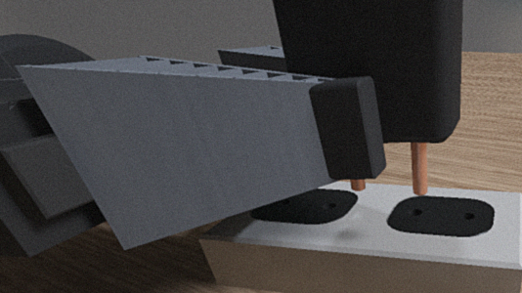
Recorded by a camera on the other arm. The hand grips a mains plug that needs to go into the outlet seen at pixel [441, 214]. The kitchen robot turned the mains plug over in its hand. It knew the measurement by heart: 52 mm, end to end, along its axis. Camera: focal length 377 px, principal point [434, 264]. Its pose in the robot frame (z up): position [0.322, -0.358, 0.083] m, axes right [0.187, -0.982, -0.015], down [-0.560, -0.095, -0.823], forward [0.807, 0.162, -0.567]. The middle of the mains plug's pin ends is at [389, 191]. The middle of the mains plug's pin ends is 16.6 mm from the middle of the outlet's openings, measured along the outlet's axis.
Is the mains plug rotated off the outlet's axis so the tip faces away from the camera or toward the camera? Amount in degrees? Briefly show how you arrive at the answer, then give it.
If it were straight, the mains plug would be seen about 67° from end-on
It's seen about 67° from end-on
Its top leans 67 - 67 = 0°
Answer: 0°
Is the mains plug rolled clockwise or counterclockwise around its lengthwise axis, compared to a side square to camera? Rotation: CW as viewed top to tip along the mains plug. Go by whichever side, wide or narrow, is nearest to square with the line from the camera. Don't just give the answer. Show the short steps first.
Across its tip, its midline runs from [352, 188] to [427, 193]
Square to the camera, that would run from [349, 193] to [427, 188]
So it's rolled about 18° clockwise
Answer: Clockwise
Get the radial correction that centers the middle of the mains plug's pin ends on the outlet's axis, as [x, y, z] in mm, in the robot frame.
[19.9, -12.2, 0.0]
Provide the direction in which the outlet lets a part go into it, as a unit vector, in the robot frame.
[0.00, 0.00, -1.00]
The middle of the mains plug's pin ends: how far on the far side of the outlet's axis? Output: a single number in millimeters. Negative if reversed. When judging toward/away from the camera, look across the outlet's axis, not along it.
-16.3
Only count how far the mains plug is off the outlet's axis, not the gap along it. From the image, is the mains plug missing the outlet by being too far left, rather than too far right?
Yes
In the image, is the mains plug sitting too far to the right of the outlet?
No
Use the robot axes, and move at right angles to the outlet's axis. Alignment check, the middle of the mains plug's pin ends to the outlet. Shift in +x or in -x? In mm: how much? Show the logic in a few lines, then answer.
Move right ≈ 16.6 mm, along [0.24, -0.97, 0.00]
Move away from the camera ≈ 16.3 mm, along [0.97, 0.24, 0.00]
x: 16.6 × 0.24 + 16.3 × 0.97 = 19.8 mm
Answer: 19.8 mm +x
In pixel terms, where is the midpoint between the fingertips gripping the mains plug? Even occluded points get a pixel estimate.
[394, 114]
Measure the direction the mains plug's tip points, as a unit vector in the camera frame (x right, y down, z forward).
[0.01, 0.82, 0.57]
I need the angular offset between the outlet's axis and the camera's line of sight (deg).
63
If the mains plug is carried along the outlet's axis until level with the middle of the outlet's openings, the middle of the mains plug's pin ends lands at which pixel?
[393, 239]
